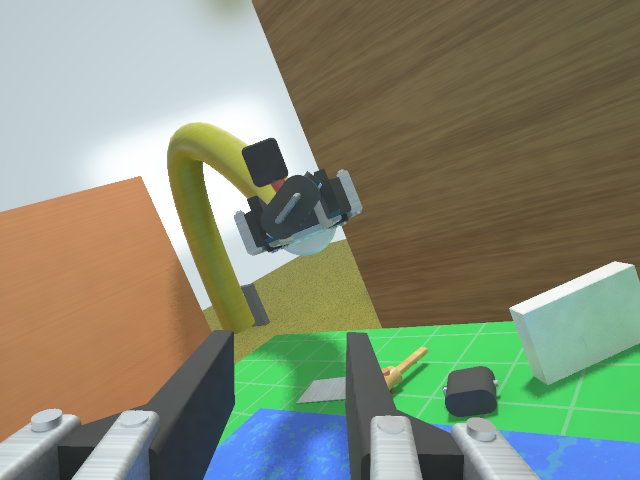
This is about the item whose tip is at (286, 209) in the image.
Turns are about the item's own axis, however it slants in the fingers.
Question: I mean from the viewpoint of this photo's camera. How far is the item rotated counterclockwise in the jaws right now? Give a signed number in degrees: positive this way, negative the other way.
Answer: 31
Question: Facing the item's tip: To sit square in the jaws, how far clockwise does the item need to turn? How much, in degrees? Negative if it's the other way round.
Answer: 31
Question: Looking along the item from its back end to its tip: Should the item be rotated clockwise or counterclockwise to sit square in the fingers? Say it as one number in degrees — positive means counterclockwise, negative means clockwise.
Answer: 31
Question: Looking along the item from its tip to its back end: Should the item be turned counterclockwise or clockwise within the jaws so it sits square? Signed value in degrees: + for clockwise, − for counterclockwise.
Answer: 31
